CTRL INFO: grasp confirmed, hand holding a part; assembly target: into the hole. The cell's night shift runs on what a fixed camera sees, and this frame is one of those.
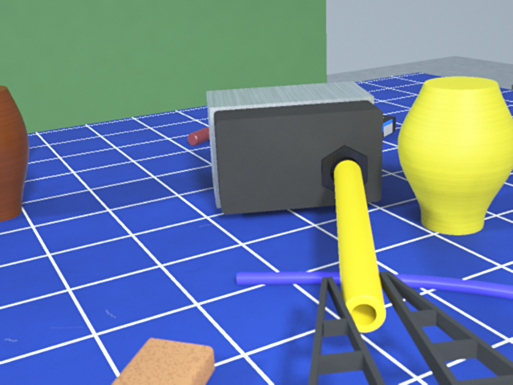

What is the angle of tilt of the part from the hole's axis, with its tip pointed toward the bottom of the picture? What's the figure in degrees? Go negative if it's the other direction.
-1
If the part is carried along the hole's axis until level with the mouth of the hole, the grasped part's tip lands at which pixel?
x=343, y=168
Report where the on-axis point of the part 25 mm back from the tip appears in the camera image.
x=349, y=190
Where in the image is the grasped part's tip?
x=347, y=173
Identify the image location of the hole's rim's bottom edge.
x=344, y=185
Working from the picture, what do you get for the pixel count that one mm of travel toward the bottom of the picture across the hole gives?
1.8
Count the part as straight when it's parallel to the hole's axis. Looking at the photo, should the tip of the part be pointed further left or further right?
It should be pointed further left.
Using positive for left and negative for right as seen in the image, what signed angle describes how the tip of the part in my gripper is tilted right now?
-12°
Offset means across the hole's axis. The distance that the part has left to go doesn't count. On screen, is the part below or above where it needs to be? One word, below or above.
above
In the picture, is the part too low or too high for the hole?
It's too high in the picture.
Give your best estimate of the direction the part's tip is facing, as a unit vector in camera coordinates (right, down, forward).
[0.09, -0.35, 0.93]
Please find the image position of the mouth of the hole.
x=345, y=171
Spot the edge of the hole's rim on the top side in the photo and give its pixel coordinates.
x=345, y=156
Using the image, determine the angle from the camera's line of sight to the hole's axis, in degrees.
23
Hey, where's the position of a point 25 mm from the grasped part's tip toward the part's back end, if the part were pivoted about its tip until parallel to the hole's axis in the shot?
x=359, y=189
